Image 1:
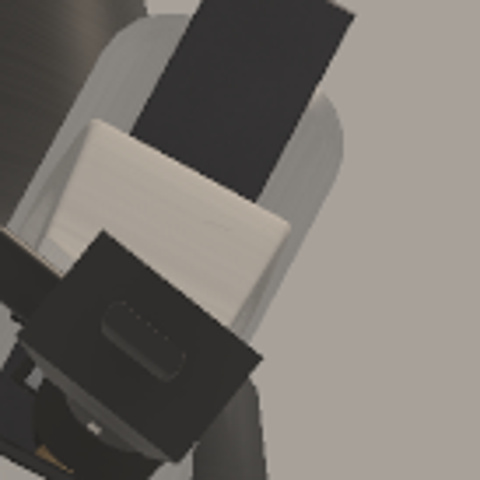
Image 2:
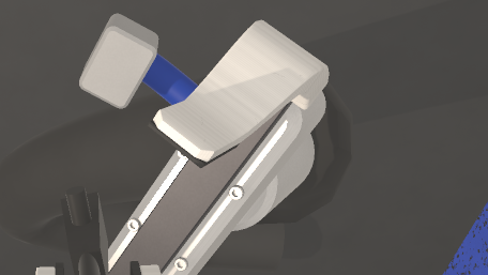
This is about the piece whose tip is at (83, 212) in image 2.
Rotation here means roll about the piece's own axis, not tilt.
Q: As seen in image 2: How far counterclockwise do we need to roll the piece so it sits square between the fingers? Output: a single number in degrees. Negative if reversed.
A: -11
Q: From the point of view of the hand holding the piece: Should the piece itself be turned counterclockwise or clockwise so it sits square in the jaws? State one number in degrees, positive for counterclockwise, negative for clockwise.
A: -11
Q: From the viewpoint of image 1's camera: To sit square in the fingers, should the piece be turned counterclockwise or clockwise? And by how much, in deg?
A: Counterclockwise, 11 degrees
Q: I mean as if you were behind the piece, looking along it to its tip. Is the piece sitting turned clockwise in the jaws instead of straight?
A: No
